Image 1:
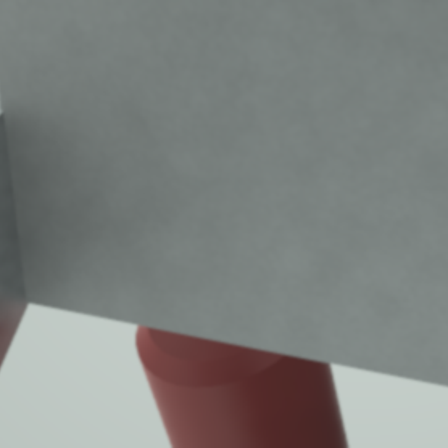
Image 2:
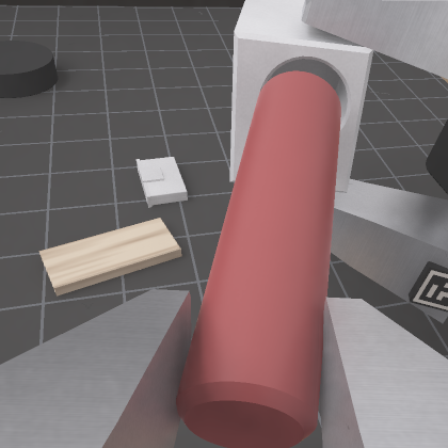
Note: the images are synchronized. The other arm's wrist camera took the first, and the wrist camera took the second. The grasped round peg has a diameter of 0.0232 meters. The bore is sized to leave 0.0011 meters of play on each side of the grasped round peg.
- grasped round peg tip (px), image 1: [222, 301]
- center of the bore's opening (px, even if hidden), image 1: [245, 238]
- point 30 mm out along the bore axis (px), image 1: [241, 423]
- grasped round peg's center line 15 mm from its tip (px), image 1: [246, 384]
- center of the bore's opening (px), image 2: [305, 104]
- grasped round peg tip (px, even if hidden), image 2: [299, 106]
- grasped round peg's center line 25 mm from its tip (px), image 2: [289, 163]
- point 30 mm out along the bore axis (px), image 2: [307, 147]
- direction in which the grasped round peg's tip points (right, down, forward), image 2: [0.09, -0.76, 0.65]
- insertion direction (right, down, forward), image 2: [-0.02, -0.62, 0.79]
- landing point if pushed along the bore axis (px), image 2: [299, 91]
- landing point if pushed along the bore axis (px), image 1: [223, 223]
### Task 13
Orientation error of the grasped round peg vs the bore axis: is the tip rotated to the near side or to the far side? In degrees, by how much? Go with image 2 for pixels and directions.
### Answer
near side, 11°
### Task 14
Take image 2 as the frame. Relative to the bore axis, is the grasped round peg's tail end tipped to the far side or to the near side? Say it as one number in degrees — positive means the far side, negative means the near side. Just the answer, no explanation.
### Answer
+11
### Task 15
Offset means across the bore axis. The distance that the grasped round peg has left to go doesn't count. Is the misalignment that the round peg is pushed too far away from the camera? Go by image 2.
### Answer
No
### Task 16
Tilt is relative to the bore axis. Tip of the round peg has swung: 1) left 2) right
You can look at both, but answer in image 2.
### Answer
2
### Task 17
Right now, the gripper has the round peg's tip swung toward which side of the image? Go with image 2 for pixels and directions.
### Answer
Right
